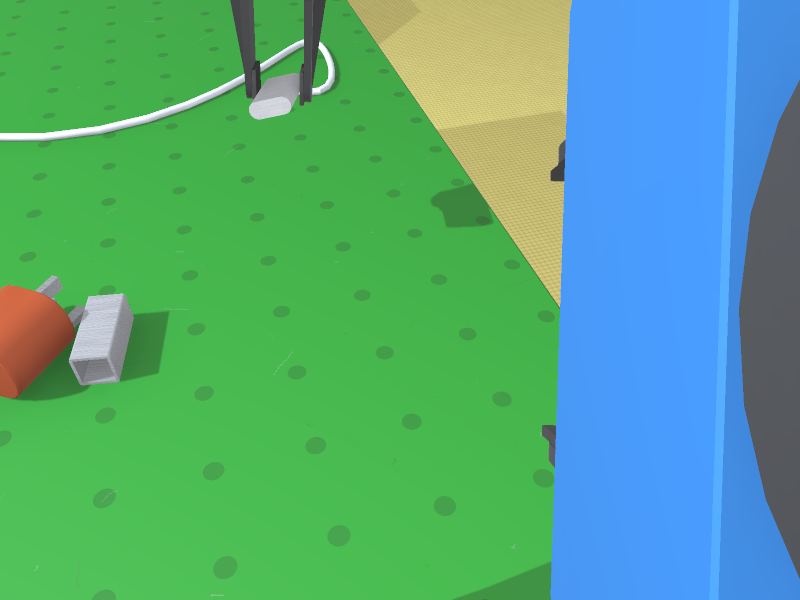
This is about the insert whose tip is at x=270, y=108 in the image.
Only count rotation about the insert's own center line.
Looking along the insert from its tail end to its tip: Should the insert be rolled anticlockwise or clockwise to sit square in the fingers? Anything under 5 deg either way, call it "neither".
anticlockwise

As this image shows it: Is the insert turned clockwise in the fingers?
no

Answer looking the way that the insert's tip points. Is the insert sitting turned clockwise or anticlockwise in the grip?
clockwise

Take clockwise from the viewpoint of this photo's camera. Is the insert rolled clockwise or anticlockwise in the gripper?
anticlockwise
